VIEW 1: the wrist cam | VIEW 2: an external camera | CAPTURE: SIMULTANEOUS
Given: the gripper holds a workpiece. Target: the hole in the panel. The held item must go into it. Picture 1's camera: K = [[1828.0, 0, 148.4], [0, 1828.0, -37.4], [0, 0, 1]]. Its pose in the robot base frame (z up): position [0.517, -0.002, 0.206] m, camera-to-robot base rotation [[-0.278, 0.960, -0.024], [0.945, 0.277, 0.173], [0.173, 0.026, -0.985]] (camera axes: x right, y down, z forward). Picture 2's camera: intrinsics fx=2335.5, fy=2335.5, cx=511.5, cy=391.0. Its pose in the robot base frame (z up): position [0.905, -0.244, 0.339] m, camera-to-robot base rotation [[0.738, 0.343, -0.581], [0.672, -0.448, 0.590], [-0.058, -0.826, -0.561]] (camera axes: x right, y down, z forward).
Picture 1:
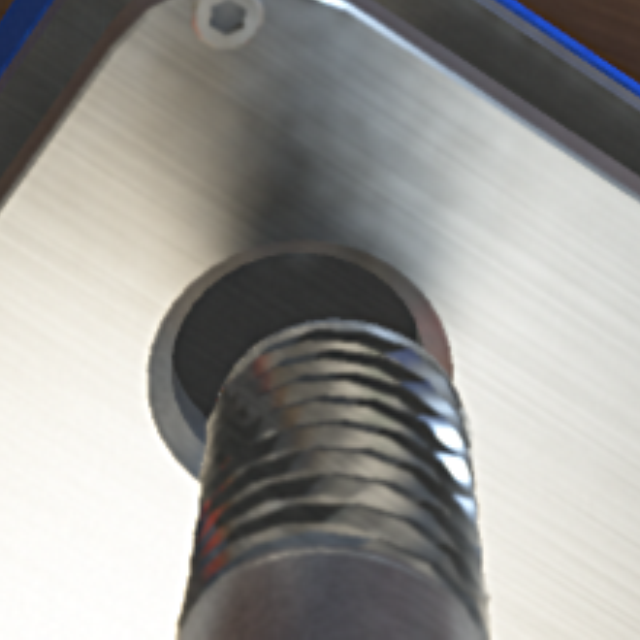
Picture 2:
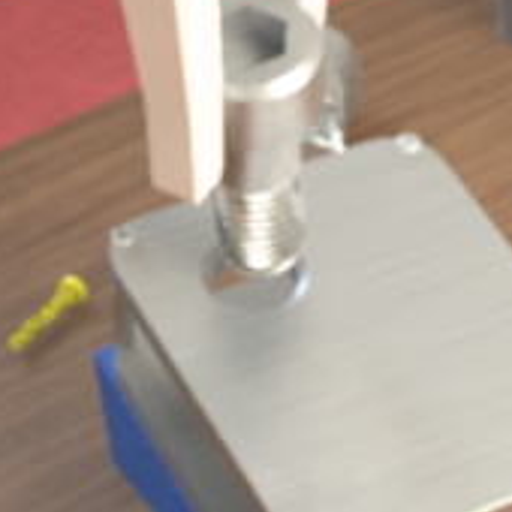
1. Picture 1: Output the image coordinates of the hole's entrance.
x=299, y=381
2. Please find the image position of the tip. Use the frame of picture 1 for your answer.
x=339, y=430
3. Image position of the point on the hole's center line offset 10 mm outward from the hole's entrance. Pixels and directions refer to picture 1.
x=310, y=448
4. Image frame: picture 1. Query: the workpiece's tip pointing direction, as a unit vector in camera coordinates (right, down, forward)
[0.12, -0.28, 0.95]
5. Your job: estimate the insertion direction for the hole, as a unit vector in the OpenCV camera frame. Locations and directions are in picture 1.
[0.00, -0.28, 0.96]
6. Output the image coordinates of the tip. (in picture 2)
x=260, y=244
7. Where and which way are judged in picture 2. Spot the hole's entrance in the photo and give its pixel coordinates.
x=254, y=273
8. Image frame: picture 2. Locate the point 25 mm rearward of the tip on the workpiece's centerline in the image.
x=256, y=173
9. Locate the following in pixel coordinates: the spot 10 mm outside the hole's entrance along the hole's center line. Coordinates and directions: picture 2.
x=255, y=243
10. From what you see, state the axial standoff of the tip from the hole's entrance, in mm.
7.5
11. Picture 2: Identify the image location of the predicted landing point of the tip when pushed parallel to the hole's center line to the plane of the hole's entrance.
x=259, y=266
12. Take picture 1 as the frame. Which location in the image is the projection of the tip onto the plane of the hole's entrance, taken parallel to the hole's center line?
x=330, y=380
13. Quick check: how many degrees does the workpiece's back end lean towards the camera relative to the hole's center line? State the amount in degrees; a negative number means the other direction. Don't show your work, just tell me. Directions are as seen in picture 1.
1.4
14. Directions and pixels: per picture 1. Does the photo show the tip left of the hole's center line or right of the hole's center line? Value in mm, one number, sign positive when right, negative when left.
2.4
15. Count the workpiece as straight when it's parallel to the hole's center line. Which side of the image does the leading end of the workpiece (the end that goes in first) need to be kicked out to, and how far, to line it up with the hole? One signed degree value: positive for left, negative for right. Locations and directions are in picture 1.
6.6°
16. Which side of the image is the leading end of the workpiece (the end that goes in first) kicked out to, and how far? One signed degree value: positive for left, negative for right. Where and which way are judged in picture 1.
-6.6°
